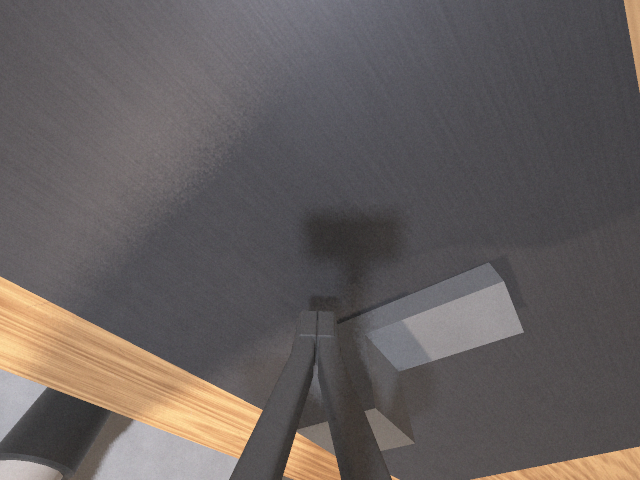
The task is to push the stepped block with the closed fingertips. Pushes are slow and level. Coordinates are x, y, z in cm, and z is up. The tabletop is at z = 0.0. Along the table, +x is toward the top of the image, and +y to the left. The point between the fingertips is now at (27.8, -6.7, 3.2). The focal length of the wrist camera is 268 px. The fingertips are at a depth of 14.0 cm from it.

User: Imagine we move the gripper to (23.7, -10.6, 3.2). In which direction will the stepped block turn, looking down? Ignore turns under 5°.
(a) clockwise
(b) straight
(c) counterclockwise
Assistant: a
